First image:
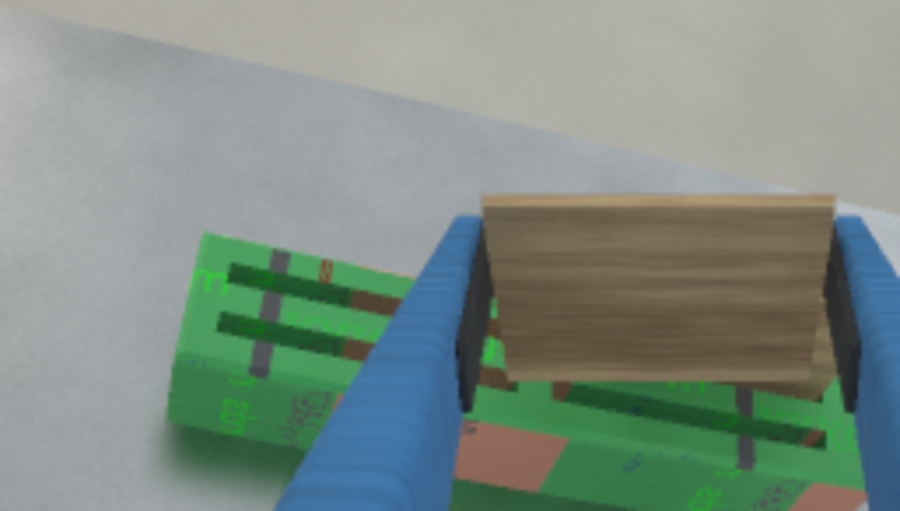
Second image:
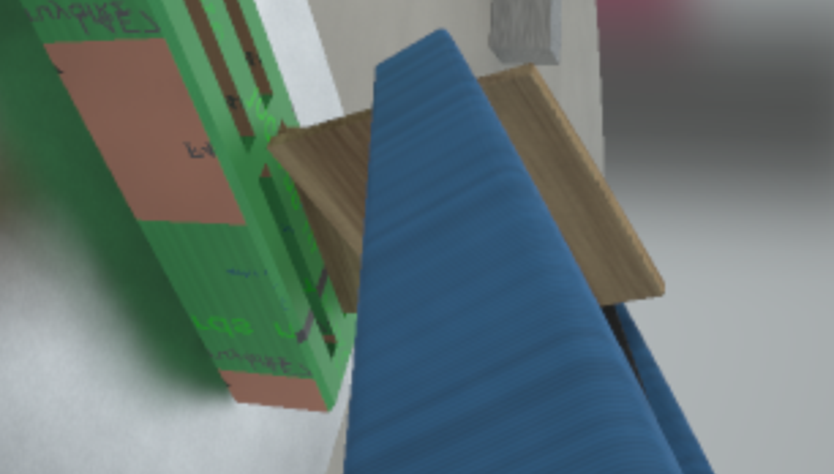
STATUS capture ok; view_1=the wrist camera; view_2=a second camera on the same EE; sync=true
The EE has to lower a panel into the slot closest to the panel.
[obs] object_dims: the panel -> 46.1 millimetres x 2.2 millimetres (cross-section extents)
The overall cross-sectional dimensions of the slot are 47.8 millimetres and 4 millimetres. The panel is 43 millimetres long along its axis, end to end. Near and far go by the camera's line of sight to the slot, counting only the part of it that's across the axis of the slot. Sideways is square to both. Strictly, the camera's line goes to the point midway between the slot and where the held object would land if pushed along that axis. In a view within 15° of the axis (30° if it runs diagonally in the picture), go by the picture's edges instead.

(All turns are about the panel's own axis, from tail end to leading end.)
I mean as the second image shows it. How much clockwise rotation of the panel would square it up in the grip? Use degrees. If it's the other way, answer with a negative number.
0.0
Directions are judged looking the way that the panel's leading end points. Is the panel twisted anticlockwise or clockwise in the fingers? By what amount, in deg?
0.0°
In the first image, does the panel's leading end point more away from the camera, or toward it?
Away
